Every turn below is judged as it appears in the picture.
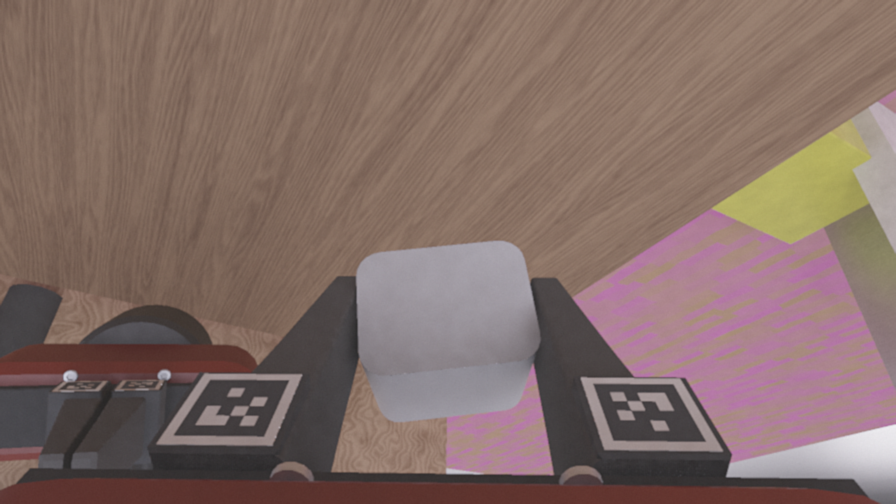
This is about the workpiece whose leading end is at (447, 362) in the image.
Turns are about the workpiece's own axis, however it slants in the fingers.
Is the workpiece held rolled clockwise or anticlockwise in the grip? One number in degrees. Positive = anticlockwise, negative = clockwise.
7
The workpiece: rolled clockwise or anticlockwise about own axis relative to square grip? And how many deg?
anticlockwise, 7°
